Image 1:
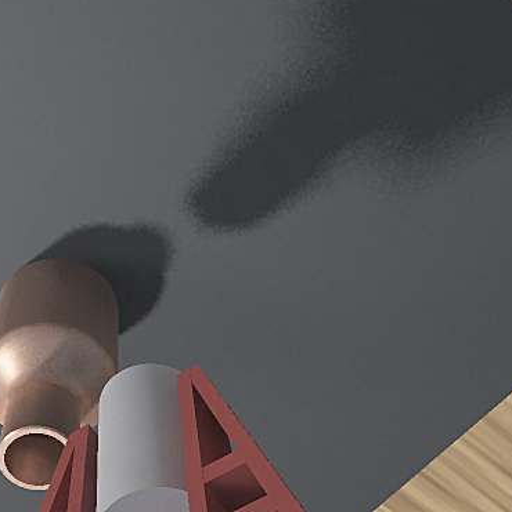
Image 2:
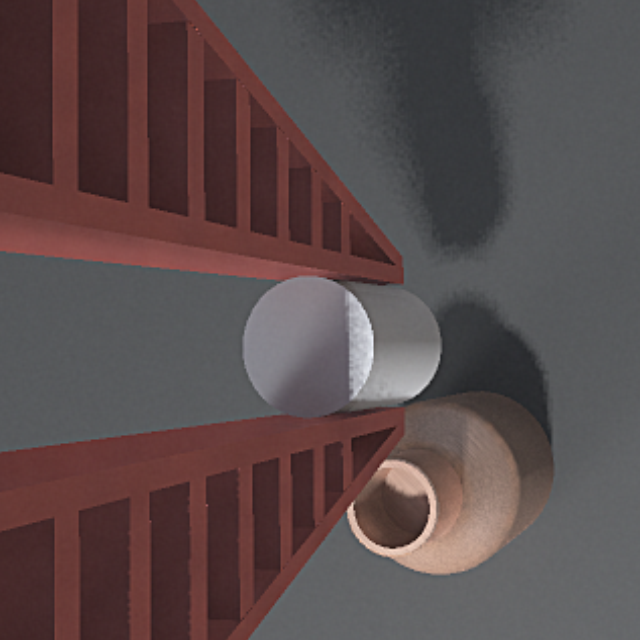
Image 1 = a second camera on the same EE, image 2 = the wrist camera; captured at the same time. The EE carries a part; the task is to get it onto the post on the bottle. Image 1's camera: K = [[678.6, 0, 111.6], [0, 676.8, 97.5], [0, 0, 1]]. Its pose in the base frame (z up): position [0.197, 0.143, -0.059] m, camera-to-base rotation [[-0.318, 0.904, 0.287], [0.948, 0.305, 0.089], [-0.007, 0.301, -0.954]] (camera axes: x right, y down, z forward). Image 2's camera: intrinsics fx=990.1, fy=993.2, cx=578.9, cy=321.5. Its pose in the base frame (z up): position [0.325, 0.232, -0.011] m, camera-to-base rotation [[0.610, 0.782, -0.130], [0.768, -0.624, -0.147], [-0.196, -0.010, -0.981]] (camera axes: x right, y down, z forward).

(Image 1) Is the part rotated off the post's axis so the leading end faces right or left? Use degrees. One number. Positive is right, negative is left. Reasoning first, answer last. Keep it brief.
Leading end at (149, 404)
20 mm back along its center line: (156, 492)
If it were straight, that would be at (155, 492)
The difference has a component of 0.8 px right
At about 6.0 px/mm, that's 0.8 / 6.0 = 0.1 mm
Its tail end leans asin(0.1 / 20) = 0° that way
Answer: 0

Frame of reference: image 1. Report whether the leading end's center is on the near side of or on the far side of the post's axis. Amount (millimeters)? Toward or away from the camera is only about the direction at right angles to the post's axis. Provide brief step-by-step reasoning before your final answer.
Image 1: leading end at (149, 404), post at (37, 459)
Image 2: leading end at (385, 345), post at (391, 507)
Let g be the gap along the axis, d the offset away from image 1's camera, and s the offset to the right in image 1
s ≈ 21.8 mm
In image 1 it looks -11.6 mm out along the axis: 0.72 g + 0.69 d - 0.07 s = -11.6
In image 2 it looks -24.9 mm across the axis (down is positive): 0.87 d - 0.49 s = -24.9
Solving: g = 1.7 mm, d = -16.3 mm
Answer: Near side, 16.3 mm

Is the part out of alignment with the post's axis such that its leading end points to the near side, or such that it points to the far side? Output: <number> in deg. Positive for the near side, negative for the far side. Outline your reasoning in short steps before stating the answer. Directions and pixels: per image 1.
If it were straight, the part would be seen about 42° from end-on
It's seen about 42° from end-on
Its tail end leans 42 - 42 = 0°
Answer: 0
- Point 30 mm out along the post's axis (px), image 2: (308, 545)
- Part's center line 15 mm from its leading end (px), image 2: (347, 346)
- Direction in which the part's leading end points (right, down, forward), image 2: [0.20, 0.02, 0.98]
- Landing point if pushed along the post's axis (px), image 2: (389, 345)
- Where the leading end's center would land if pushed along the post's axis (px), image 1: (149, 399)
